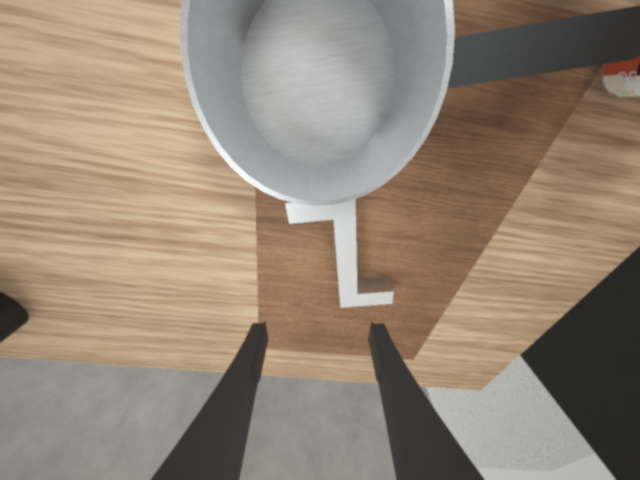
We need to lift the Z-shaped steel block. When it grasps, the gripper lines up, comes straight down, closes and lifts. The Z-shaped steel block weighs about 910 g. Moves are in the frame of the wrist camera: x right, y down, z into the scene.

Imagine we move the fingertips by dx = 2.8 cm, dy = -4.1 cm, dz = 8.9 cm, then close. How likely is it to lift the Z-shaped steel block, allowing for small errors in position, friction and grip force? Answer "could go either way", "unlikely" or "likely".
unlikely

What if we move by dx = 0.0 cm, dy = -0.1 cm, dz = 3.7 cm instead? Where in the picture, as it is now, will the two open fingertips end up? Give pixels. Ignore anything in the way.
[278, 310] and [359, 310]

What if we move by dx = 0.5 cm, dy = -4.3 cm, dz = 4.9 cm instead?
[286, 256] and [362, 256]

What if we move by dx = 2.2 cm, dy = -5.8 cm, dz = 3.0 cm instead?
[305, 238] and [390, 238]

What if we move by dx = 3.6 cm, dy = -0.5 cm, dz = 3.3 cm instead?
[323, 306] and [406, 306]
